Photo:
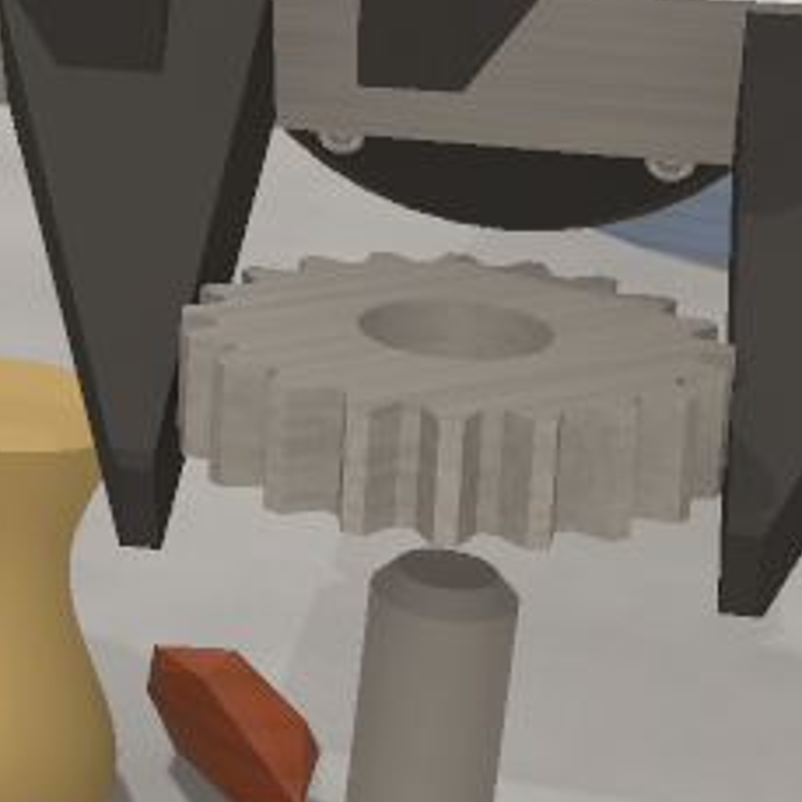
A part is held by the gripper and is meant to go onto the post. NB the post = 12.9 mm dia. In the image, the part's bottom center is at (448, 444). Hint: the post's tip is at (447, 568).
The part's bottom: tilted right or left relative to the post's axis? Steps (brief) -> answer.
Bottom at (448, 444)
10 mm back along its center line: (455, 330)
If it were straight, that would be at (462, 331)
The difference has a component of 6.6 px left
At about 12.03 px/mm, that's 6.6 / 12.03 = 0.5 mm
Its tail end leans asin(0.5 / 10) = 3° that way, so its bottom points right
Answer: Right
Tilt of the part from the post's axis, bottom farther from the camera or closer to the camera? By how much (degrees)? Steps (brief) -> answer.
If it were straight, the part would be seen about 70° from end-on
It's seen about 70° from end-on
Its tail end leans 70 - 70 = 0°
Answer: 0 degrees
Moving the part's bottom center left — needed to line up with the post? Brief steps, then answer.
Bottom at (448, 444), post at (447, 568)
Gap along the axis ≈ 11.7 mm
Pushed straight on, it lands at (433, 573)
Its miss has a component of 13.7 px left
Scale that way ≈ 11.79 px/mm
Offset = 13.7 / 11.79 = 1.2 mm
Answer: No
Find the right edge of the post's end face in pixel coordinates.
(498, 576)
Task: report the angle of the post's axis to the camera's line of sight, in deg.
68
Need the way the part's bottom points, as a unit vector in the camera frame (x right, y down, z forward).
[-0.04, 0.98, 0.18]
